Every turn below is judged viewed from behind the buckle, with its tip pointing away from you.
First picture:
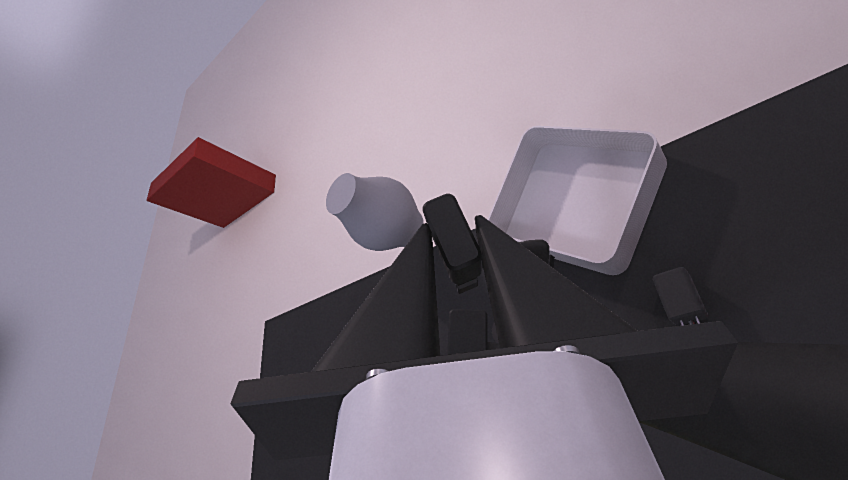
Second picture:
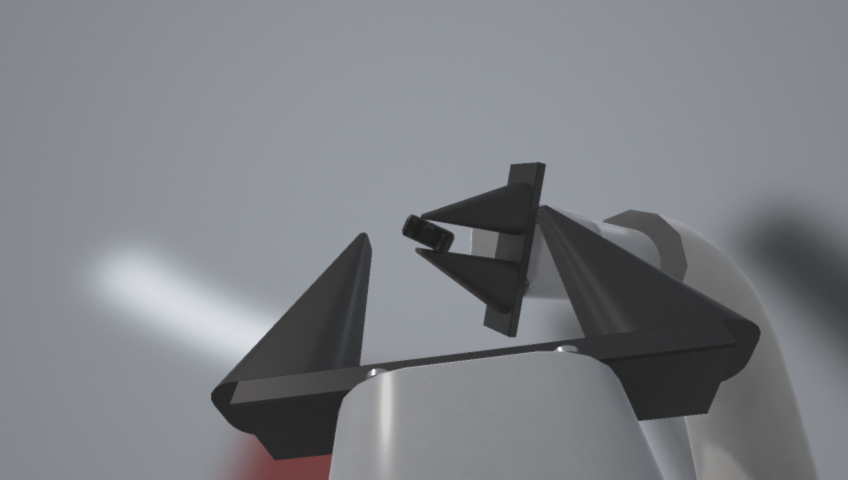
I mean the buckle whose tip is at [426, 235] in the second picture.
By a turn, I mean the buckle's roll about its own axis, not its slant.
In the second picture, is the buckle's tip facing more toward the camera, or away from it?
Toward

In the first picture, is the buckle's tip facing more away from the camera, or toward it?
Away

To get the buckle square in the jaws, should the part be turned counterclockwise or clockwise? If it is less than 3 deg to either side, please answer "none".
Clockwise

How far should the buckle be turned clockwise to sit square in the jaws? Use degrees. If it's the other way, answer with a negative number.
+15.3
